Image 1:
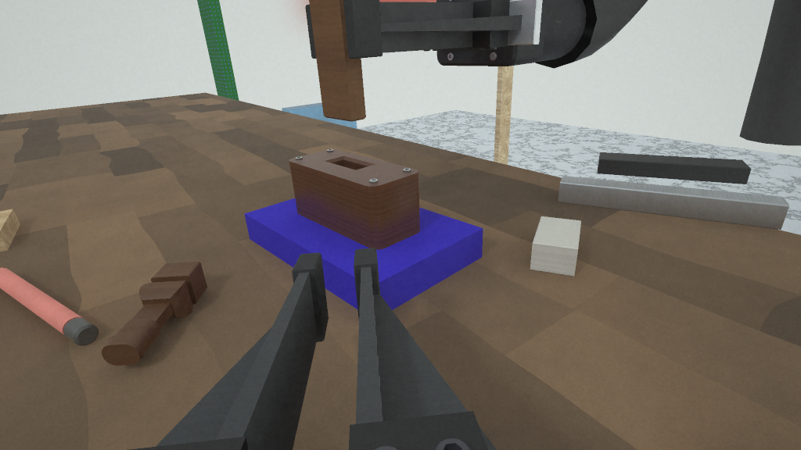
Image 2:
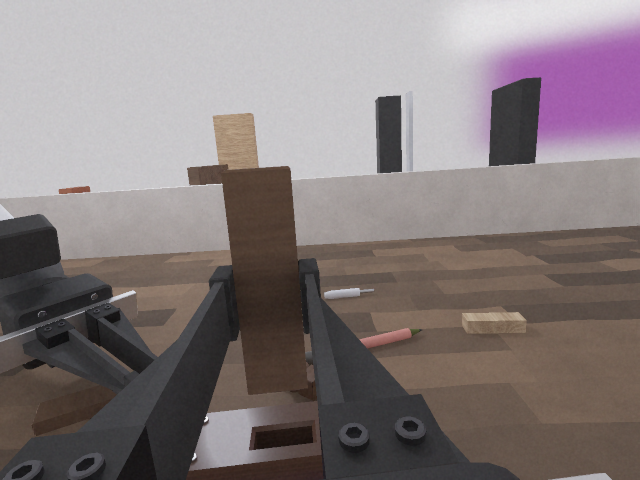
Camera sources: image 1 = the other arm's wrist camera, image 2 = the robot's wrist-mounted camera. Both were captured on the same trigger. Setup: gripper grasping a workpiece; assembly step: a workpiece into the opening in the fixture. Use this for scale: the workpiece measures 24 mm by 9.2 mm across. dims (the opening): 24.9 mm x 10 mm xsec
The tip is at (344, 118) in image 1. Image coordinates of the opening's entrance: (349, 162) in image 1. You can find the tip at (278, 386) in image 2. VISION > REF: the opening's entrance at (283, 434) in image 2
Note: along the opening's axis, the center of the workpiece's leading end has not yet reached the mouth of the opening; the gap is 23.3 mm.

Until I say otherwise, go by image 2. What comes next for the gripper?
It's lined up and straight, so guide it straight in.

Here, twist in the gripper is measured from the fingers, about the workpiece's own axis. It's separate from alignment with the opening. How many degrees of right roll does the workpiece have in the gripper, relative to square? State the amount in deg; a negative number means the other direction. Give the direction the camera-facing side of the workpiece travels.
0

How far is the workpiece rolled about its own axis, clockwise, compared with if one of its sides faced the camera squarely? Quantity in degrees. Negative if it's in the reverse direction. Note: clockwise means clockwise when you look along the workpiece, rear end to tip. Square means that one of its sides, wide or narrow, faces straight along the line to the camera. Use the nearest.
5
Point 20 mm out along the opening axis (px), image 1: (345, 124)
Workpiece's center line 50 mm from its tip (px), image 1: (332, 9)
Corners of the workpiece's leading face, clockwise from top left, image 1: (326, 117), (337, 115), (363, 119), (351, 121)
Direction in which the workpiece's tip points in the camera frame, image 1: [0.05, 0.91, 0.41]
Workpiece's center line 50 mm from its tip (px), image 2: (267, 271)
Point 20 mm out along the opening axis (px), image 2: (279, 393)
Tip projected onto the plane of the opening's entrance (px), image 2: (283, 434)
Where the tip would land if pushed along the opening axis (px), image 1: (348, 162)
